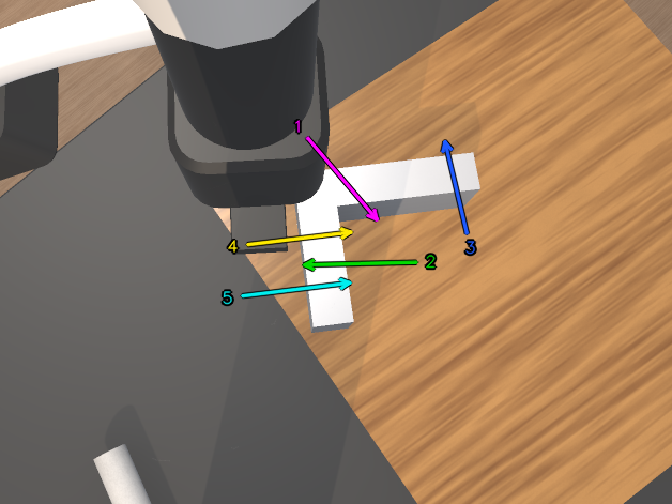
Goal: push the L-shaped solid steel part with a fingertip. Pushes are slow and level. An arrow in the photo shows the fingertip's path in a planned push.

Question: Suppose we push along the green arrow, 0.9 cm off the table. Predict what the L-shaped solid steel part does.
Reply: It slides, and turns clockwise by about 15° (seen from above).
